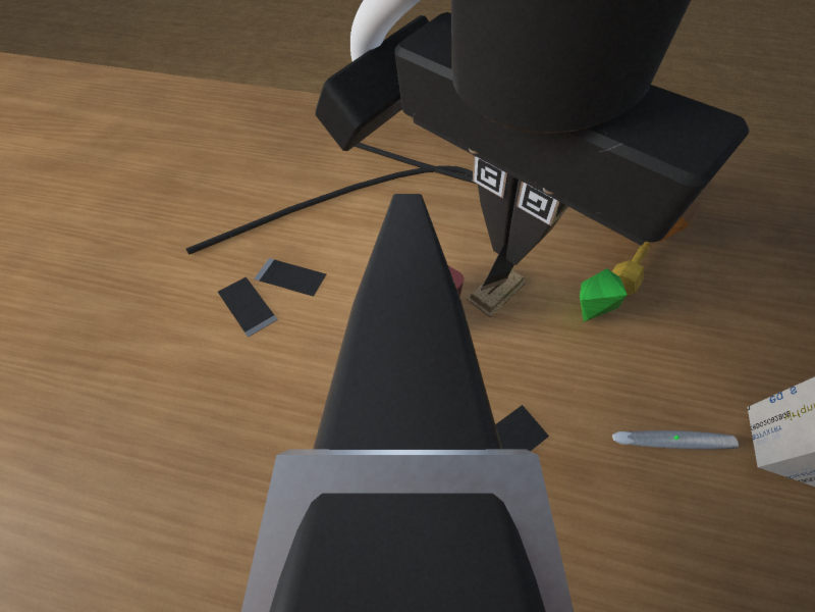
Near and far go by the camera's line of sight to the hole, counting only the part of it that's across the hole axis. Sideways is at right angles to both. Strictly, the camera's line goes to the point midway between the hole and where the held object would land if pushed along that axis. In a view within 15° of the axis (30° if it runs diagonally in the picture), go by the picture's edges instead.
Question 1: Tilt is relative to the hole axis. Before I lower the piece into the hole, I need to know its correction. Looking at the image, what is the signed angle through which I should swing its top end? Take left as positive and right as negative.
7°

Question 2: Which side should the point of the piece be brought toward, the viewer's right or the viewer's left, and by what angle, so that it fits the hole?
The viewer's right, 7°

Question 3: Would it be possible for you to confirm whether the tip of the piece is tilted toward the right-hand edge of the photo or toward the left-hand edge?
It is tilted toward the left-hand edge.

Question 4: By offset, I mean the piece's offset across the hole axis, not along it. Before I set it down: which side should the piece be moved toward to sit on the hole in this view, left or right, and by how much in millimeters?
Right, 3 millimeters

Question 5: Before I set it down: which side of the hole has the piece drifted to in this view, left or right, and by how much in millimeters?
Left, 3 millimeters

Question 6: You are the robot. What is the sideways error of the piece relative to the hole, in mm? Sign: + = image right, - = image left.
-3 mm

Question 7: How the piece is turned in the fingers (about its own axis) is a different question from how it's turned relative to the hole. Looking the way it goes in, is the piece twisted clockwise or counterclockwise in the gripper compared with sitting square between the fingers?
It's twisted clockwise in the gripper.

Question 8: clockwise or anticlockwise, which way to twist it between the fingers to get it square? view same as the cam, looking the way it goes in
anticlockwise

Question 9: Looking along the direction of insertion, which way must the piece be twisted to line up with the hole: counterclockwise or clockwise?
counterclockwise

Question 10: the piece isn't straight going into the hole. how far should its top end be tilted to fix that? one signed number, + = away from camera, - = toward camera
-12°

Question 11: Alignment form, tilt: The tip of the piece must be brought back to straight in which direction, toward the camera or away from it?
The tip must be brought back 12° away from the camera.

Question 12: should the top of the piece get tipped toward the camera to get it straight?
yes

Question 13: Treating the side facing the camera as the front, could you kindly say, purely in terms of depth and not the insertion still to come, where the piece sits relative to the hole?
In front of it
